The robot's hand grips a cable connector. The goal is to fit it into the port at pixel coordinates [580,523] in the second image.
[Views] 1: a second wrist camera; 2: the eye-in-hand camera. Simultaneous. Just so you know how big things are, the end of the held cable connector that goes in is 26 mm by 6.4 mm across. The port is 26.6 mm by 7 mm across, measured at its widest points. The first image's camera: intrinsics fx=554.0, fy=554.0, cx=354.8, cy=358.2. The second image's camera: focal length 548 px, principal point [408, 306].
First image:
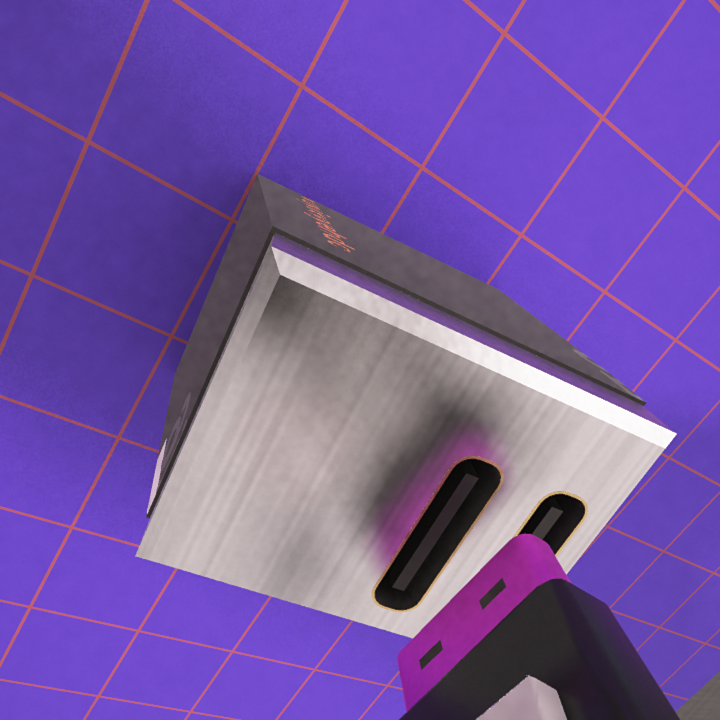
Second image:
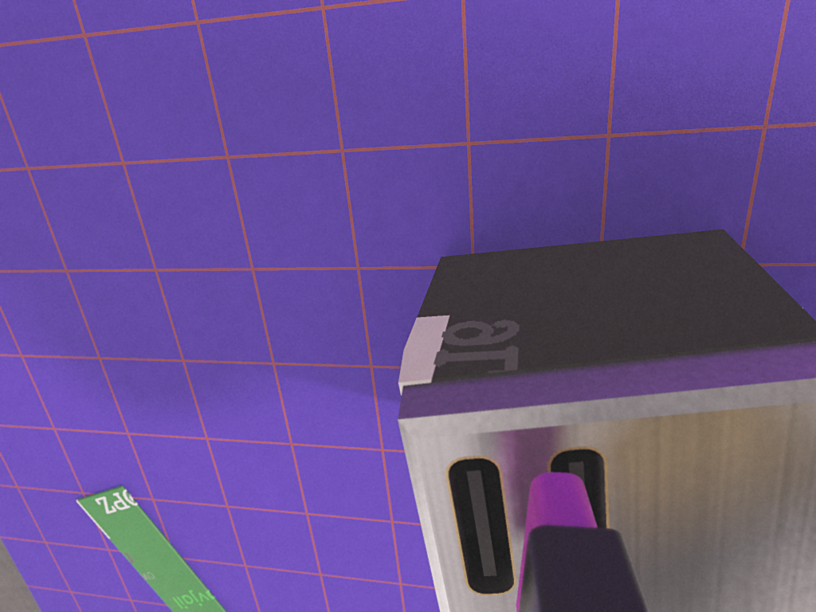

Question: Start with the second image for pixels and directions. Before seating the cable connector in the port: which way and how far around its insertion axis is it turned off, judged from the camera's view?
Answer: clockwise 10°
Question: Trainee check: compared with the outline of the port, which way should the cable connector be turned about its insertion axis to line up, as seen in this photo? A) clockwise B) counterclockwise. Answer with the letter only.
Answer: B
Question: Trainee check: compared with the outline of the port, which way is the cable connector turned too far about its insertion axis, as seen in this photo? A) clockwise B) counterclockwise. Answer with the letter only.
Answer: A
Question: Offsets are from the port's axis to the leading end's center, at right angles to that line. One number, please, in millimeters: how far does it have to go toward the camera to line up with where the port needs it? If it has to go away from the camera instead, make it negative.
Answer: -3.7 mm
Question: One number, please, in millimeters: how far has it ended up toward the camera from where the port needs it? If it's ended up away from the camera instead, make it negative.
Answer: +3.7 mm
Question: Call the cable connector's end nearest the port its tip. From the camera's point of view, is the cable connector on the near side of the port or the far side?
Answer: The near side.
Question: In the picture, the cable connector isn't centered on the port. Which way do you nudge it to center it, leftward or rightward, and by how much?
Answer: Rightward, 5.1 mm
